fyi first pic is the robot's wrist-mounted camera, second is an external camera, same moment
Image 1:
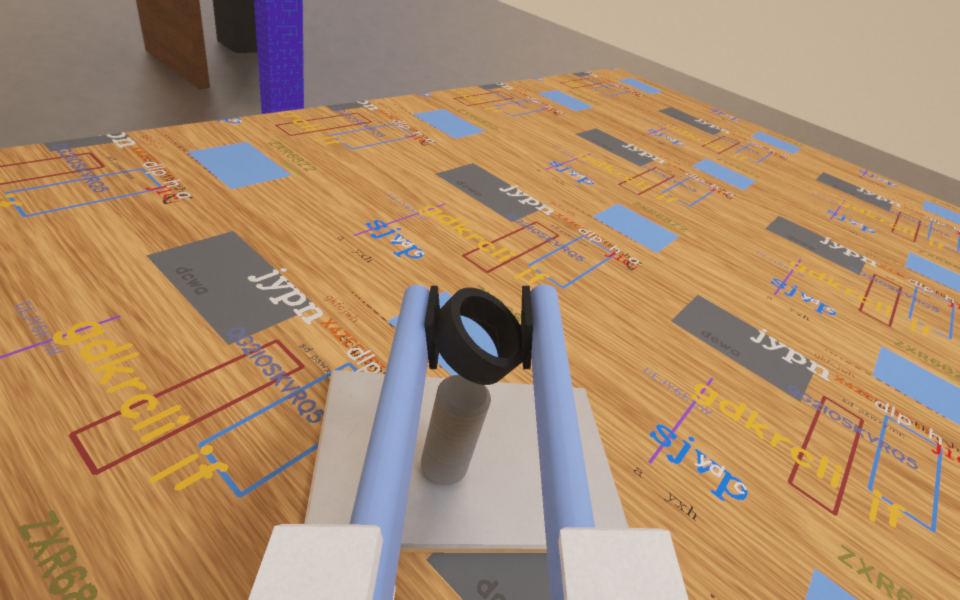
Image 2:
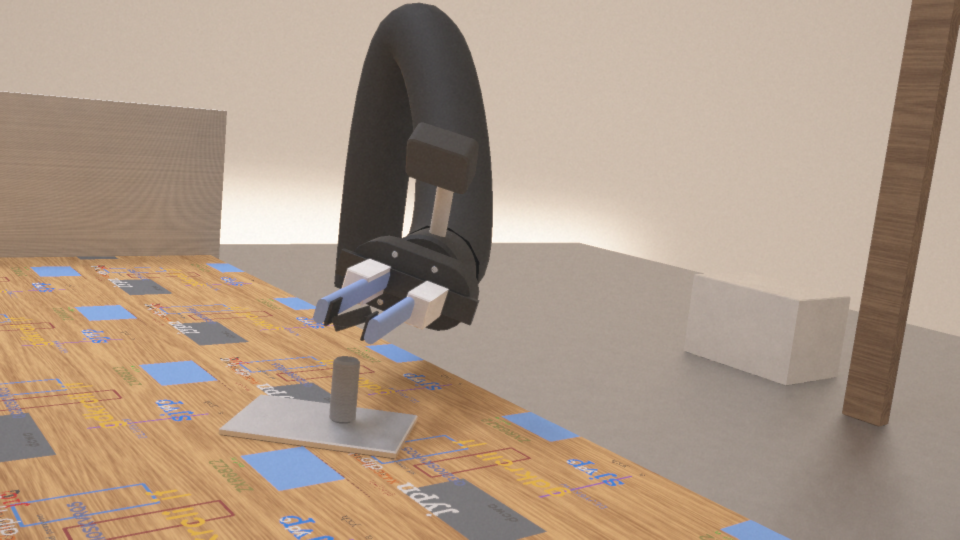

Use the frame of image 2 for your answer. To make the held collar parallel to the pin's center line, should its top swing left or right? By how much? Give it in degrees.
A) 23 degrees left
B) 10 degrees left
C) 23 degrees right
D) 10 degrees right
C

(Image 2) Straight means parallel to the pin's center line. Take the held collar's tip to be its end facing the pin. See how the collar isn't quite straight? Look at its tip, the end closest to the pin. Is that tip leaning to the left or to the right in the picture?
Right

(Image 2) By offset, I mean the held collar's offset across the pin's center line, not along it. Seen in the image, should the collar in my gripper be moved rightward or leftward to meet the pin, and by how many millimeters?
Leftward, 3.5 mm

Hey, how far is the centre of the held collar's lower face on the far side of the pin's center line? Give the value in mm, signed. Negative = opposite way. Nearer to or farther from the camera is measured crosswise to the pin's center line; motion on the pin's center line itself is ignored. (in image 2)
1.2

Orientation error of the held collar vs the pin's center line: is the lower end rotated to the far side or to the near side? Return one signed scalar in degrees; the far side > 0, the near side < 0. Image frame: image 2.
-12

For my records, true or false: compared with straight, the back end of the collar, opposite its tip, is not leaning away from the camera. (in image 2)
False
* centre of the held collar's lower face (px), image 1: (469, 344)
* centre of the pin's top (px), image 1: (465, 391)
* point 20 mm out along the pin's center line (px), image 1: (477, 348)
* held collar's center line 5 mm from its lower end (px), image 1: (480, 335)
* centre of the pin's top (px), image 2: (346, 359)
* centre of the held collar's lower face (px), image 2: (354, 325)
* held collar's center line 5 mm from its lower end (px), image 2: (352, 318)
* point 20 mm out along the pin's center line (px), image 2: (349, 329)
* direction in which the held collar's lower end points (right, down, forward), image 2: [0.32, 0.95, 0.01]
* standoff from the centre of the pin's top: 23.1 mm
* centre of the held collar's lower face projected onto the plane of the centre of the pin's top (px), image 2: (352, 358)
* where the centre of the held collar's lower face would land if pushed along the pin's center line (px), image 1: (455, 396)

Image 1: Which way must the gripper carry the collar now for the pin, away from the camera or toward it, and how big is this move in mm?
Away from the camera, 2.8 mm.

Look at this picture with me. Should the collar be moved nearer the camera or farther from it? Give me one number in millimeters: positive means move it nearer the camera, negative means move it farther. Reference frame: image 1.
-2.8 mm
